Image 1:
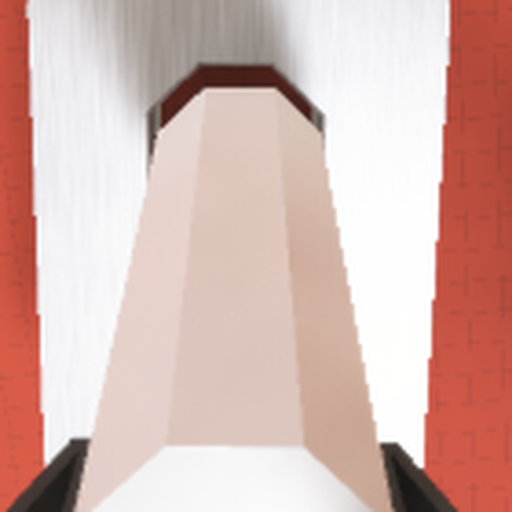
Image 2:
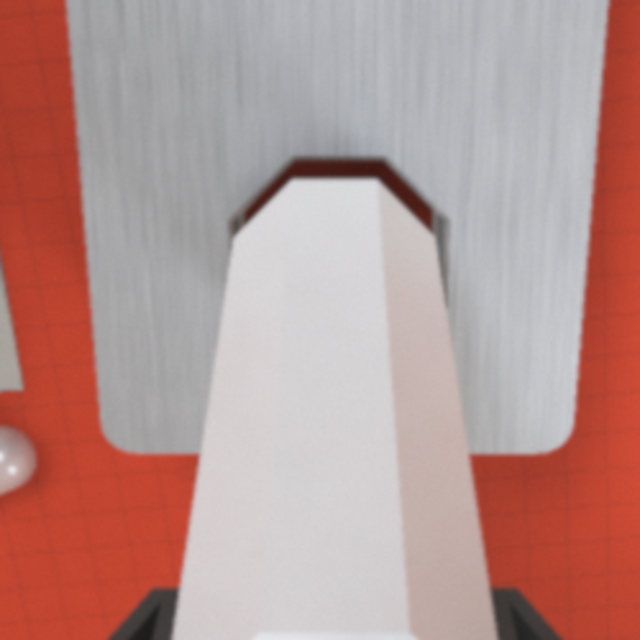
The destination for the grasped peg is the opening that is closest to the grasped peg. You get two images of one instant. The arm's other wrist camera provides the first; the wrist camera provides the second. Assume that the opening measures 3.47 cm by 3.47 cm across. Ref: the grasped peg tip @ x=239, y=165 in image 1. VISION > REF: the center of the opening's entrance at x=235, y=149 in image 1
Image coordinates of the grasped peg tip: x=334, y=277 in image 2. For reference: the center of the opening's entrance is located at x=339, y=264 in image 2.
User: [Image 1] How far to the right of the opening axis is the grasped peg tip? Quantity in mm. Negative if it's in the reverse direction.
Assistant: 0.8
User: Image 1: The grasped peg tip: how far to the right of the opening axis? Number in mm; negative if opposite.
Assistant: 0.8
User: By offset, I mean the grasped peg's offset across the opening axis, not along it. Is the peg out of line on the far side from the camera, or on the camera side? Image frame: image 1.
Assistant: On the far side from the camera, 0.7 mm.
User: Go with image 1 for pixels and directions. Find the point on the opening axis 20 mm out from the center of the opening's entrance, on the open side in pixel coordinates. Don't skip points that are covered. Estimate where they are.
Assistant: x=234, y=183
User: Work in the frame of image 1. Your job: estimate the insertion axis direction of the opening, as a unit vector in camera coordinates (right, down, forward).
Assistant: [0.00, -0.30, 0.95]
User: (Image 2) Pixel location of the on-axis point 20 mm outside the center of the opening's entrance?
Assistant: x=339, y=307
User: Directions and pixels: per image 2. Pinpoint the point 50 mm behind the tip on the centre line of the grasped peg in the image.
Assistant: x=334, y=408
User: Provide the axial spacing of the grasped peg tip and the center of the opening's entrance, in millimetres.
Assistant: 8.0 mm
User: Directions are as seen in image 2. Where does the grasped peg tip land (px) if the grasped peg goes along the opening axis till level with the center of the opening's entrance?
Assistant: x=334, y=260
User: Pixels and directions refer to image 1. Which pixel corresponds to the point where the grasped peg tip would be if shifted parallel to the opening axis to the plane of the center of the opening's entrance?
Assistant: x=239, y=152
